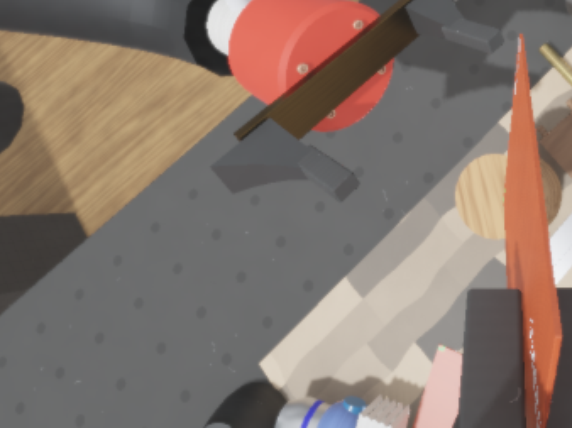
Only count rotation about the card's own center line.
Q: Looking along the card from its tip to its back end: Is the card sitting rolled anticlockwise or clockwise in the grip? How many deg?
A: anticlockwise, 7°
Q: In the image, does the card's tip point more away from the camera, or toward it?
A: away
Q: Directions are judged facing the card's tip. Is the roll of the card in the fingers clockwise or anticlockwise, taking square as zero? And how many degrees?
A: anticlockwise, 7°
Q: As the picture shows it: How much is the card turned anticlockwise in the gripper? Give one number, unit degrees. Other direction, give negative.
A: -7
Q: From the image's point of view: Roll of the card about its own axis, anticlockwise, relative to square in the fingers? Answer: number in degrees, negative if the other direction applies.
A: -7
